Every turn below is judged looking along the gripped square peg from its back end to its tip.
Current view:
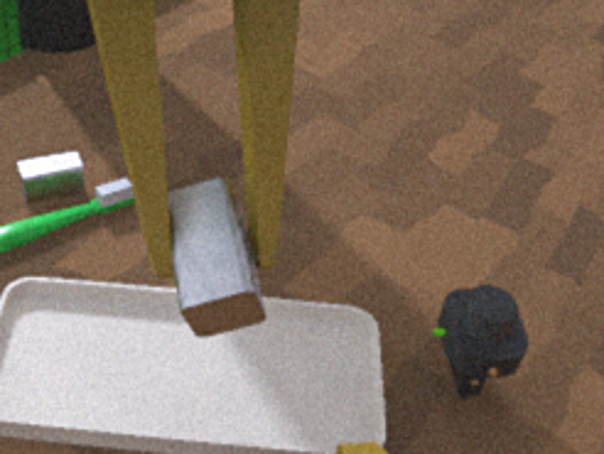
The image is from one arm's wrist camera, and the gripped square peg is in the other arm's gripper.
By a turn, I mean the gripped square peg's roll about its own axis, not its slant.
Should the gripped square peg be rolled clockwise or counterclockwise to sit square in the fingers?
counterclockwise
